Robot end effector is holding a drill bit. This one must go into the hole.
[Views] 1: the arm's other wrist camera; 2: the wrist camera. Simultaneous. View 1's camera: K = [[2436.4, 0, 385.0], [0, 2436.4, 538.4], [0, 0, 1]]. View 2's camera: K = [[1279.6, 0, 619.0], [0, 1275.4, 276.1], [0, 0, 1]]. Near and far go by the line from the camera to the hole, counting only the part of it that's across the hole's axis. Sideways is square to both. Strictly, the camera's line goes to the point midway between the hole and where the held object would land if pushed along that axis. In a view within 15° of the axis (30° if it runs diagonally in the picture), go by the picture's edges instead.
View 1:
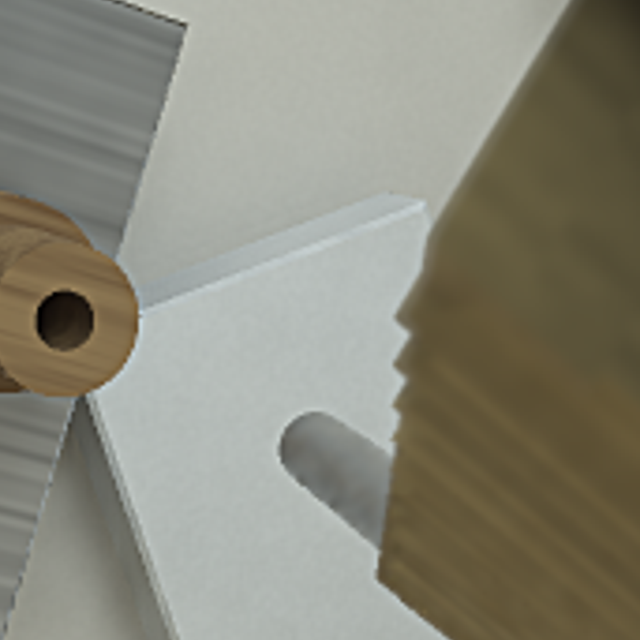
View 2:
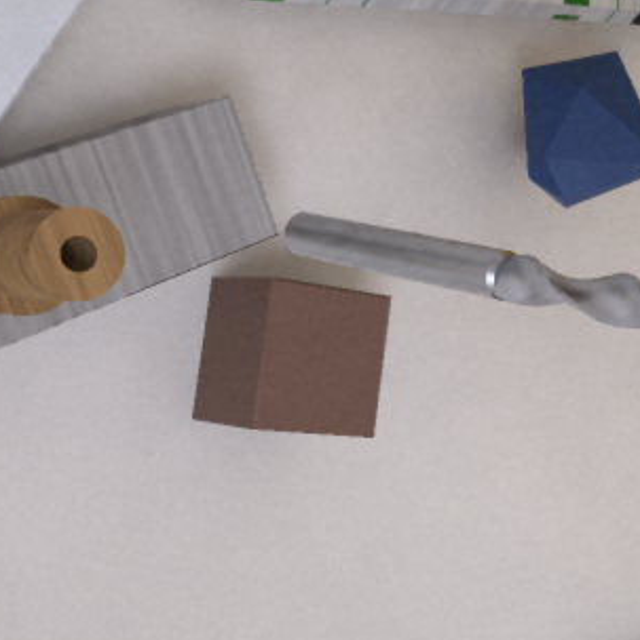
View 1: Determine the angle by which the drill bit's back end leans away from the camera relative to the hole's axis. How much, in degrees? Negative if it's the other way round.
-9

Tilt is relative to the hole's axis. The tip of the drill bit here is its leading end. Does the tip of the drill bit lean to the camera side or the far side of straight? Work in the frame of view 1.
It leans to the far side, by 9°.

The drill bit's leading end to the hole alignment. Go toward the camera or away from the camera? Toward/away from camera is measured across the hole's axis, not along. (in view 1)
toward
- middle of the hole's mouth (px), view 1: (64, 320)
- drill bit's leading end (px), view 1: (314, 447)
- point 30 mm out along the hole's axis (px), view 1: (200, 382)
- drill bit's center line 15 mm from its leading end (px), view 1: (376, 494)
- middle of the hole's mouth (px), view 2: (78, 254)
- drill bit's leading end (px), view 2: (300, 233)
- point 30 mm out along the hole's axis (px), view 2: (206, 250)
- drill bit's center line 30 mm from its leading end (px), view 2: (544, 283)
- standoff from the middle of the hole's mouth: 46.6 mm
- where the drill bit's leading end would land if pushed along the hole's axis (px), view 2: (82, 242)
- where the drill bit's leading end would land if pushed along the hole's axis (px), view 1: (75, 336)

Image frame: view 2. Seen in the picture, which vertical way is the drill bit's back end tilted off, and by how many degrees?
Down, 9°

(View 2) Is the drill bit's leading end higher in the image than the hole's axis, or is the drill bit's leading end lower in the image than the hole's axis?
higher
